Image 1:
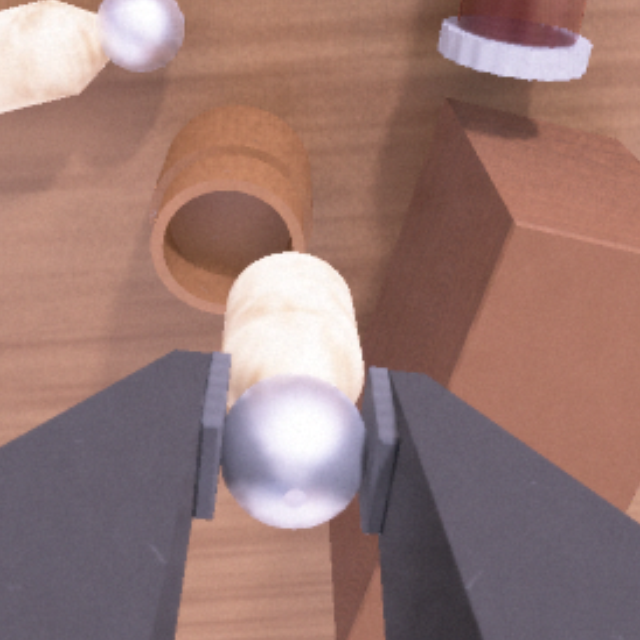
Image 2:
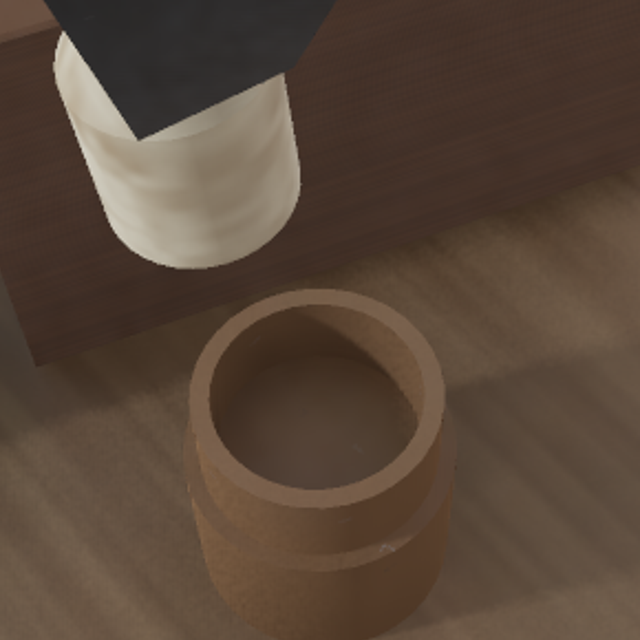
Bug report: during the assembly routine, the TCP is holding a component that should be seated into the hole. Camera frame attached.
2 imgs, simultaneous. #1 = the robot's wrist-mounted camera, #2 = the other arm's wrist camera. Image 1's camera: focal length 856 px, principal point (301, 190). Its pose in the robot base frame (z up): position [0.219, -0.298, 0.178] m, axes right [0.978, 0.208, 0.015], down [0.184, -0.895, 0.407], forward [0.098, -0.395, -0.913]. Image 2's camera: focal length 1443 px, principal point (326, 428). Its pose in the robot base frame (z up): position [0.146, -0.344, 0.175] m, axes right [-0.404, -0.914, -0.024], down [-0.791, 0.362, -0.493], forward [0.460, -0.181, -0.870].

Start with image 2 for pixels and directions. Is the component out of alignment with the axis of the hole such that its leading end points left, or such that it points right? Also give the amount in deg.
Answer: right, 4 deg

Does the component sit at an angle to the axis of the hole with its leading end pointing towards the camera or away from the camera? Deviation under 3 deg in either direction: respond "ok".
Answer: ok

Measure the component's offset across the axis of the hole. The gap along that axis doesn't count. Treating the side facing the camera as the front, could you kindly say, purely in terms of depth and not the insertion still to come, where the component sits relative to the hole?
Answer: Behind it

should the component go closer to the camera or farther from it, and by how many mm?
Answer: closer to the camera, 7.8 mm
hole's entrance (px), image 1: (227, 249)
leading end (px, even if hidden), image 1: (289, 308)
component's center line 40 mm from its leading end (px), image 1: (294, 475)
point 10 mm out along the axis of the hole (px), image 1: (224, 275)
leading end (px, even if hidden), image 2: (202, 188)
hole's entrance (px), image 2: (316, 393)
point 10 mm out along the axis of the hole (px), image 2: (313, 345)
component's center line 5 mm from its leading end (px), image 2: (194, 156)
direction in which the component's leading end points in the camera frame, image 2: [0.09, 0.46, 0.88]
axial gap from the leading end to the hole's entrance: 28.1 mm
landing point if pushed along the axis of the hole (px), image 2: (226, 344)
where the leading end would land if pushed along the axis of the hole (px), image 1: (289, 227)

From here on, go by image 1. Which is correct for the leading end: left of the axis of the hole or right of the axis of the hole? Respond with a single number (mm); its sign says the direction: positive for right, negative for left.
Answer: 11.1

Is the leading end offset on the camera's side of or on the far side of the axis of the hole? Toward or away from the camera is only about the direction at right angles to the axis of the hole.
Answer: camera's side

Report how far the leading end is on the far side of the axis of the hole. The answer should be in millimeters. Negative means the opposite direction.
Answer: -5.4
